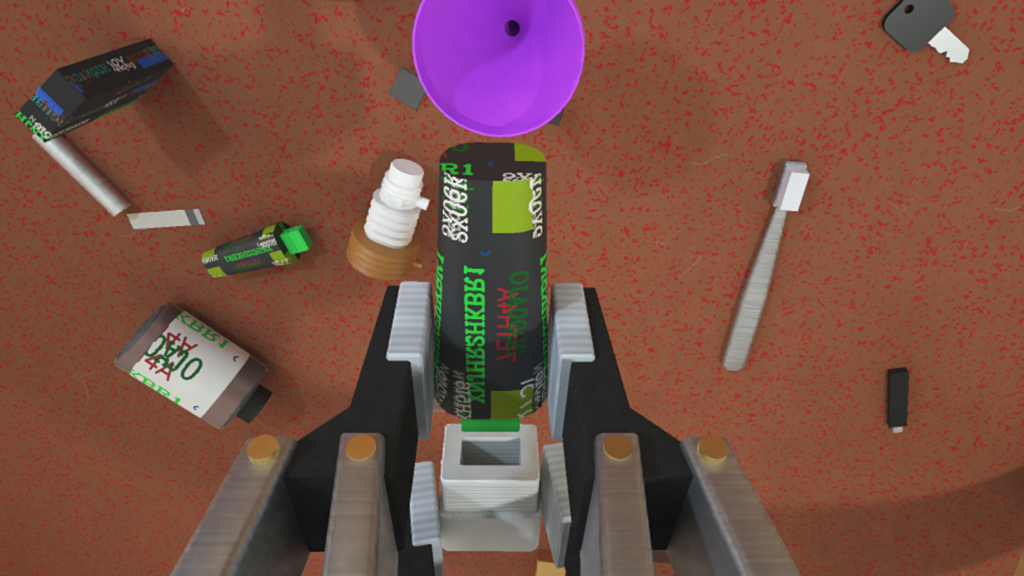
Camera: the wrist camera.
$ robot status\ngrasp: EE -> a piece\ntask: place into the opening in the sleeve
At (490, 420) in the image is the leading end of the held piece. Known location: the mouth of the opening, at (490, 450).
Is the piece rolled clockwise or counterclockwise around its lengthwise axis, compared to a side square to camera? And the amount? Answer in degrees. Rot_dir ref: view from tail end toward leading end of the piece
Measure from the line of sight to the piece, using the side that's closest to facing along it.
0.0°

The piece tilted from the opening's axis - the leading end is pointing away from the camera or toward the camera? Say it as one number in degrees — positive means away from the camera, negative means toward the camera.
0.0

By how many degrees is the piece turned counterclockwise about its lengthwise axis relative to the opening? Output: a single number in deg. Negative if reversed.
+0.6

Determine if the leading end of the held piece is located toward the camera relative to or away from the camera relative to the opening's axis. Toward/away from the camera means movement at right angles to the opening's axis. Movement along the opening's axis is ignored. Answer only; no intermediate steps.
toward

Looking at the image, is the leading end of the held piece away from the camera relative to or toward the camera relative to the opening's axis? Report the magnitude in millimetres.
3.2 mm toward

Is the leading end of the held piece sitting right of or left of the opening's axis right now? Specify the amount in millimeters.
0.1 mm left

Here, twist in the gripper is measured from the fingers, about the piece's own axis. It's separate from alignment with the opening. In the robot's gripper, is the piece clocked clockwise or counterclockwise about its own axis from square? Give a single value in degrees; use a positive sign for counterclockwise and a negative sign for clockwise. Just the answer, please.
0.0
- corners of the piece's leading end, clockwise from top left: (464, 409), (517, 410), (518, 431), (463, 431)
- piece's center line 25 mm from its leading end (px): (491, 347)
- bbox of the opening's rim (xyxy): [459, 436, 520, 465]
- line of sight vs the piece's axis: 38.6°
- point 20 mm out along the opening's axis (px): (491, 400)
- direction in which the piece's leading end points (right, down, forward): [-0.03, 0.78, 0.63]
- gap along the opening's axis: 16.5 mm
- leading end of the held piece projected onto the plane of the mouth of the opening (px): (490, 461)
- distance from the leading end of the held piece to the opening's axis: 3.2 mm
